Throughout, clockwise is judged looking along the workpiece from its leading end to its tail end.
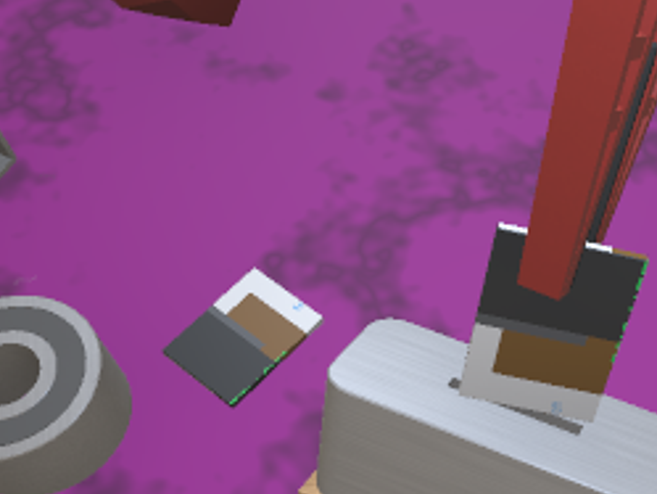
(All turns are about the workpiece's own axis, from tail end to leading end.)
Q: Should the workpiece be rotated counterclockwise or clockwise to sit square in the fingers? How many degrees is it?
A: counterclockwise, 21 deg

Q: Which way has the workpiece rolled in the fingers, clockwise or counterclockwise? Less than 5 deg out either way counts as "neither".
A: clockwise
